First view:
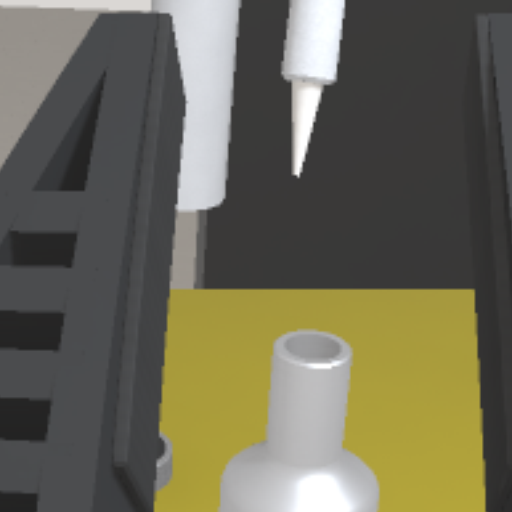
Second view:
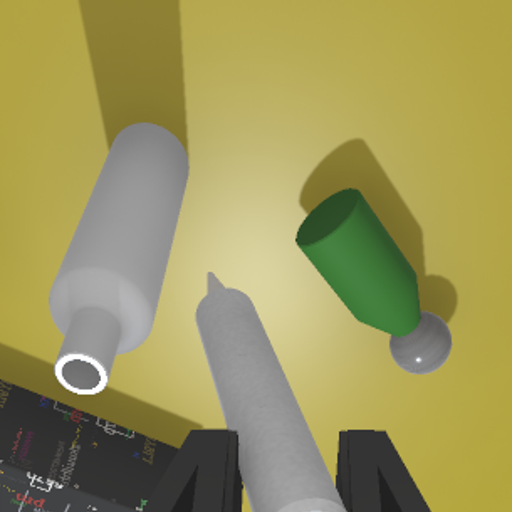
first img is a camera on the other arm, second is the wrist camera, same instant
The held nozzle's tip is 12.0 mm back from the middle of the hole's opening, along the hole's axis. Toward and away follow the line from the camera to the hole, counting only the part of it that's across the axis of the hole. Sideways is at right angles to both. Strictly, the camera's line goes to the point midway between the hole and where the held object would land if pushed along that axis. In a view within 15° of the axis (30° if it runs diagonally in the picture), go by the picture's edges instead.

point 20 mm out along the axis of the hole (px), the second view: [62, 433]
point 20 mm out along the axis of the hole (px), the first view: [323, 227]

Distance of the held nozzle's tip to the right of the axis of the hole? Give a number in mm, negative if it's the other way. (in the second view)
20.0

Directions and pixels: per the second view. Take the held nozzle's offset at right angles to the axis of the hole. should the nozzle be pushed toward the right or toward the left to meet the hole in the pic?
toward the left
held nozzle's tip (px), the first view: [296, 175]

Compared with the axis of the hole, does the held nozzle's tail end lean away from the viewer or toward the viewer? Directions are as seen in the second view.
toward
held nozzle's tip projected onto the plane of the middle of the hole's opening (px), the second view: [215, 242]
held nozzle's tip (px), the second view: [210, 274]

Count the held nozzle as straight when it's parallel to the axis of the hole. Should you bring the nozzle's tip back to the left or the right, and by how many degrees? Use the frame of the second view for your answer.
The right, 10°
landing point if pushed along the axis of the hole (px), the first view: [291, 234]
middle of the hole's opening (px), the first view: [312, 346]

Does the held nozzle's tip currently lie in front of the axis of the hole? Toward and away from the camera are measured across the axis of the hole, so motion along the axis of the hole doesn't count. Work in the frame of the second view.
yes

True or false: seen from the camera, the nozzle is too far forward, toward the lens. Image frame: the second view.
True
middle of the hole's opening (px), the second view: [81, 375]

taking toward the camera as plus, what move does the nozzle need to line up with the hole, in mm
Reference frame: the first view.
+47.0 mm
